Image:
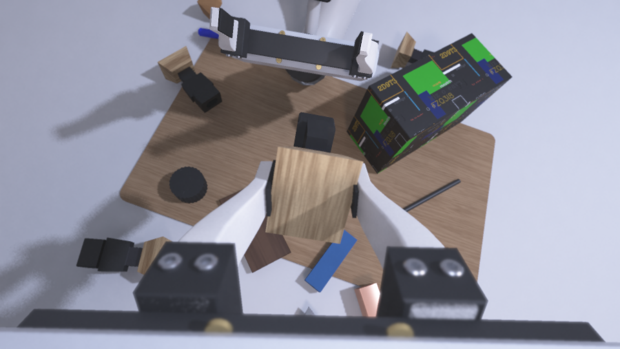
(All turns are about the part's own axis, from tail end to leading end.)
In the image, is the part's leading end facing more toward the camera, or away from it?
Away

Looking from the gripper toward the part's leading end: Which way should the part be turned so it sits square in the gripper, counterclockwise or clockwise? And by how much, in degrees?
9° counterclockwise
